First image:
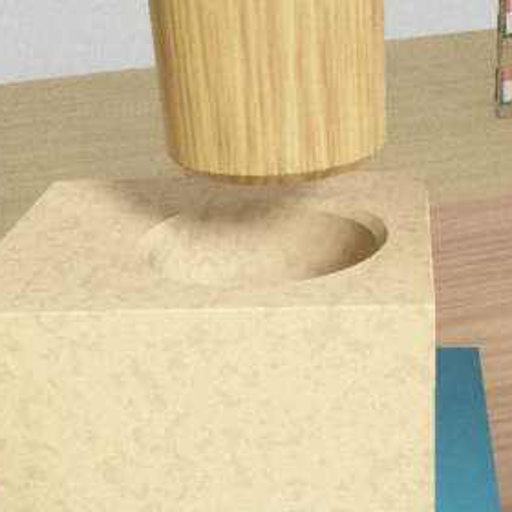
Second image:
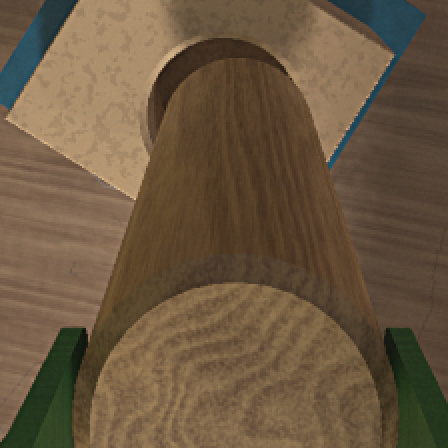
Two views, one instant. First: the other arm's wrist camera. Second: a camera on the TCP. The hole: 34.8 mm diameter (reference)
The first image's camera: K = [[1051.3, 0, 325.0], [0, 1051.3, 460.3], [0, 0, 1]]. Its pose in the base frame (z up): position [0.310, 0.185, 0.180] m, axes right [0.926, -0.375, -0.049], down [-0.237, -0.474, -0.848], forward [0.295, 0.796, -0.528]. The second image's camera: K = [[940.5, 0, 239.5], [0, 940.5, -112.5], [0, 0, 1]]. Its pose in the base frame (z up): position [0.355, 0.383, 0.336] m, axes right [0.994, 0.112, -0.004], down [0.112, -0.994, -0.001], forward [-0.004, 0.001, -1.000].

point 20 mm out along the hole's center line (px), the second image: (221, 140)
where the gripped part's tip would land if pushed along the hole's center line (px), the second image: (238, 117)
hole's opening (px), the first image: (262, 237)

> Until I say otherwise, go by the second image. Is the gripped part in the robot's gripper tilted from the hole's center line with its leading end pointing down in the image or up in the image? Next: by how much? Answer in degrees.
0 degrees
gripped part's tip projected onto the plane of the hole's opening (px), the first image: (283, 233)
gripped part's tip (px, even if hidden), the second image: (238, 131)
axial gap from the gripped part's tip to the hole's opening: 11.7 mm

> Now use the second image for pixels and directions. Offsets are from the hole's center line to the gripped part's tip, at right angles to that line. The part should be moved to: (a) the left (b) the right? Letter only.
a
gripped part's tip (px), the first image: (277, 156)
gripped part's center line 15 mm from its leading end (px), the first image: (269, 47)
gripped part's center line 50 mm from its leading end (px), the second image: (237, 212)

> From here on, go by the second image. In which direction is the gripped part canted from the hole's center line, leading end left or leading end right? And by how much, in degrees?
0 degrees
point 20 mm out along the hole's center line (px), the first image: (251, 101)
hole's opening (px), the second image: (223, 116)
